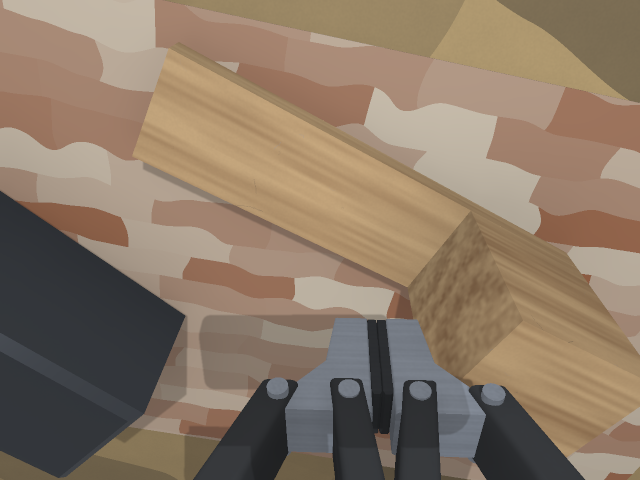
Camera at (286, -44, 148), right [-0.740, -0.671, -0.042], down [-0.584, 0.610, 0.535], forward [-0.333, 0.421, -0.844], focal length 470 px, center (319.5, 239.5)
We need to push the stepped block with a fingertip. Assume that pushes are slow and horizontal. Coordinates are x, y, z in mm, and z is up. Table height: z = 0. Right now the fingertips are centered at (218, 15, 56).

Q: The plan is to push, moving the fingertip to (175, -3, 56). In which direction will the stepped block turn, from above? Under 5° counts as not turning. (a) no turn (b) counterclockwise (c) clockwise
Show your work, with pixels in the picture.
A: The push goes from (374, 339) to (527, 385).
In the picture, it goes mostly right.
The center of mass is at (455, 282). Projected to the push's height, it's at (478, 353).
The push's line passes below the center of mass.
Pushing right, below the center of mass, turns it counterclockwise.
Answer: b
